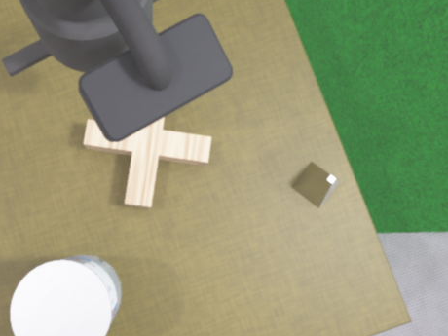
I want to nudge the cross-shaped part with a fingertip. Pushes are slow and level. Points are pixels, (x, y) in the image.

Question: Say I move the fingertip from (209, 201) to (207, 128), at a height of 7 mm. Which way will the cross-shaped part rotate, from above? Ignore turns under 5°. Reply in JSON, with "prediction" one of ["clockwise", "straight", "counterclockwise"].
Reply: {"prediction": "counterclockwise"}
